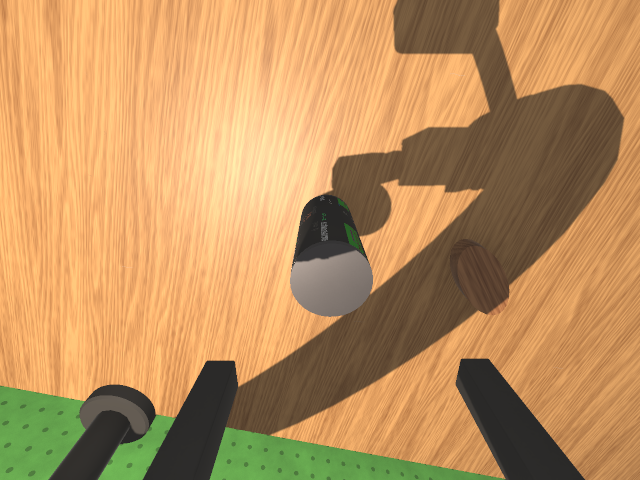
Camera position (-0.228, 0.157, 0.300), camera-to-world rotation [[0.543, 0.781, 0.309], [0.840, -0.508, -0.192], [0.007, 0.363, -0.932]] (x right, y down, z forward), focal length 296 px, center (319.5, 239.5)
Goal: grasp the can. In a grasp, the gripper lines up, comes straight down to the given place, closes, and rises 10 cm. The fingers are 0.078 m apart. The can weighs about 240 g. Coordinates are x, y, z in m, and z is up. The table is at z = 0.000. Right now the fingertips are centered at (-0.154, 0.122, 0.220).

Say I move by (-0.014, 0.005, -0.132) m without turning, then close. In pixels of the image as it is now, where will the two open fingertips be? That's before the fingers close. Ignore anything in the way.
(275, 221) and (378, 220)

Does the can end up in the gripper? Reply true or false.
false
